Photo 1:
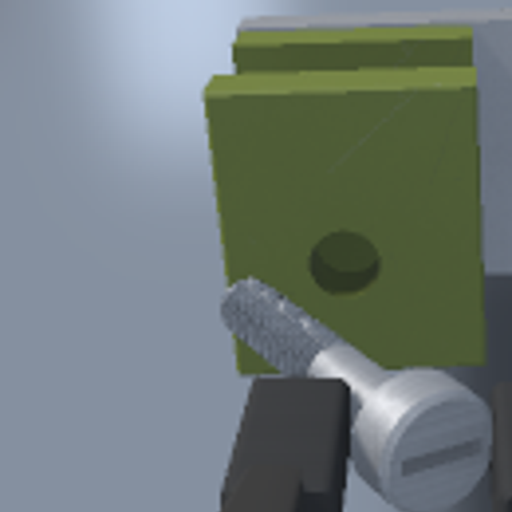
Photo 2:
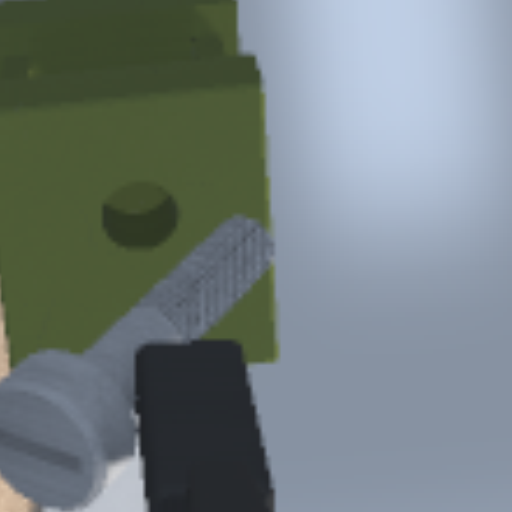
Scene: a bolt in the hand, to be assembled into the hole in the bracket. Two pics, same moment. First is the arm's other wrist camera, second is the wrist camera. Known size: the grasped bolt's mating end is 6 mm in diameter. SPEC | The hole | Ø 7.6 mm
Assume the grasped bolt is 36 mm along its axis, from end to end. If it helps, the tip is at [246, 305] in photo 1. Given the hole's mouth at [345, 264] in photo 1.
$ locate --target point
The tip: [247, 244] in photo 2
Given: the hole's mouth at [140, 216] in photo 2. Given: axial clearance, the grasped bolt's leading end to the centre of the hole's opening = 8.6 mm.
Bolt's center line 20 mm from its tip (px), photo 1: [345, 382]
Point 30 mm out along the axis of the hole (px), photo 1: [323, 390]
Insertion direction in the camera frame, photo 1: [-0.05, -0.45, 0.89]
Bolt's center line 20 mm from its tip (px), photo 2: [140, 348]
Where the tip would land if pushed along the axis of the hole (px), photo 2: [236, 200]
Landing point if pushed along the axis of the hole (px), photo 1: [256, 273]
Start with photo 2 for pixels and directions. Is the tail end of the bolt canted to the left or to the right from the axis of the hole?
Left
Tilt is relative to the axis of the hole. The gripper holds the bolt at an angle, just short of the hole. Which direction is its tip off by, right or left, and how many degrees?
Right, 33 degrees
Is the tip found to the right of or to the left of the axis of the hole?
Right
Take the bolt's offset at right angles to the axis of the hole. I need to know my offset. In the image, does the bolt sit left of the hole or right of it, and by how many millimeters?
Right of it, 9.4 mm
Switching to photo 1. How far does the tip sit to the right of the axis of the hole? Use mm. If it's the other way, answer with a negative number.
-8.7
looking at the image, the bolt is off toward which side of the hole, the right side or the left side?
the left side
